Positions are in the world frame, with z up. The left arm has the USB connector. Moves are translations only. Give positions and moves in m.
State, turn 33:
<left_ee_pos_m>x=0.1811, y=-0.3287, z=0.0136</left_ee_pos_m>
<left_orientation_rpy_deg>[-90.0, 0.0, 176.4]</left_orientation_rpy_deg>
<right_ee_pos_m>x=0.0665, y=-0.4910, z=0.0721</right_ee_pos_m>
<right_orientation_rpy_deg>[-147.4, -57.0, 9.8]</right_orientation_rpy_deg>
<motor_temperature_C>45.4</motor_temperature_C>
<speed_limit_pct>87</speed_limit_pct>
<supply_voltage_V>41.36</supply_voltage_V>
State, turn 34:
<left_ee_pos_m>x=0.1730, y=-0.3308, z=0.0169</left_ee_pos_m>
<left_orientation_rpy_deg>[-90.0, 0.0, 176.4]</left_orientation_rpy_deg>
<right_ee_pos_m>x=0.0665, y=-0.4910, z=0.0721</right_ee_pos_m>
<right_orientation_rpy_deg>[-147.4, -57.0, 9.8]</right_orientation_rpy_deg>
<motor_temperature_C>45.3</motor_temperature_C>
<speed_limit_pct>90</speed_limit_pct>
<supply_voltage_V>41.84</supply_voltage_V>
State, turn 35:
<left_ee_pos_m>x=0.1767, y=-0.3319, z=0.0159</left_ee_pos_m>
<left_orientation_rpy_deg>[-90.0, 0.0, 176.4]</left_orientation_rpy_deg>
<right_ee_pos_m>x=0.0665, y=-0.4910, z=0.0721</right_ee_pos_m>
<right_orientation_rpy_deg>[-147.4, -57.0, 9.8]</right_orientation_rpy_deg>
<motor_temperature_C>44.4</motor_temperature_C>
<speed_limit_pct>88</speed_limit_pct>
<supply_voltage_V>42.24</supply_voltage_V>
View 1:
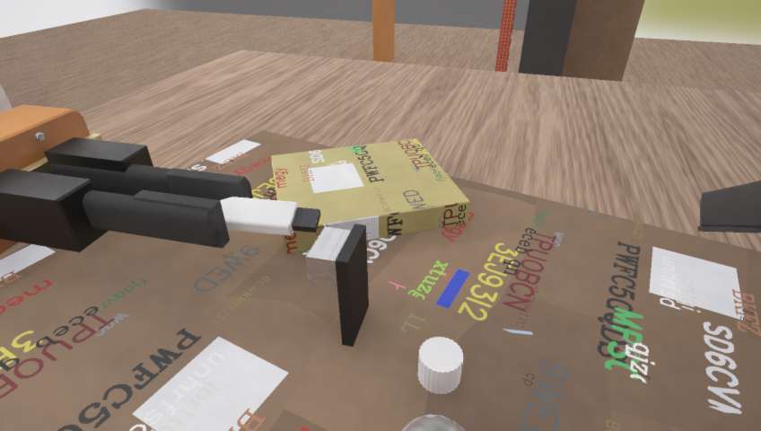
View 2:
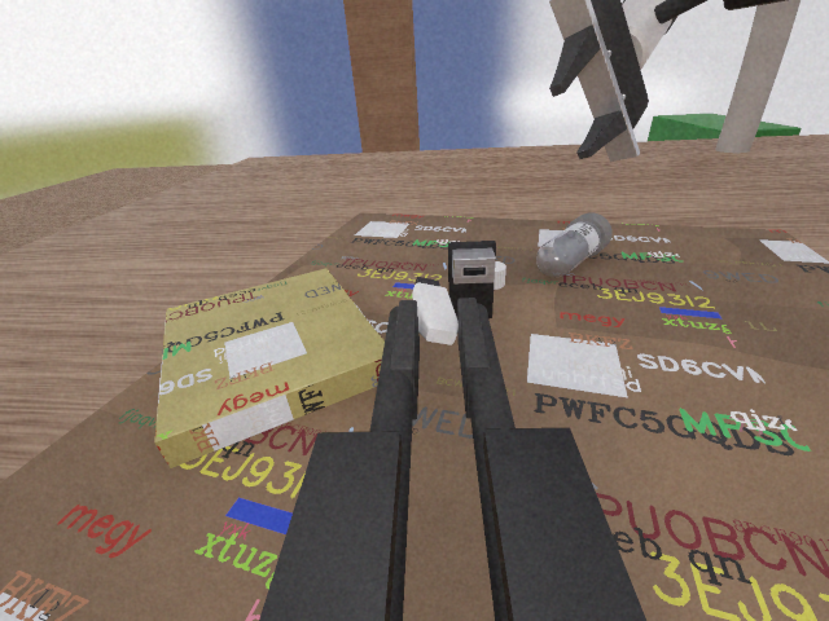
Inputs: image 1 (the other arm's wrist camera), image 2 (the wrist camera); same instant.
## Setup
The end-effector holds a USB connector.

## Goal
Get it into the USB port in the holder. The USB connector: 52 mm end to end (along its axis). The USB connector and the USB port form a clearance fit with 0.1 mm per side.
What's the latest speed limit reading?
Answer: 88%
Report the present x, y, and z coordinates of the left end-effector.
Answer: x=0.1767, y=-0.3319, z=0.0159
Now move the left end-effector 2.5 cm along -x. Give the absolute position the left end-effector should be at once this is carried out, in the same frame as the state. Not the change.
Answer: x=0.1517, y=-0.3319, z=0.0159
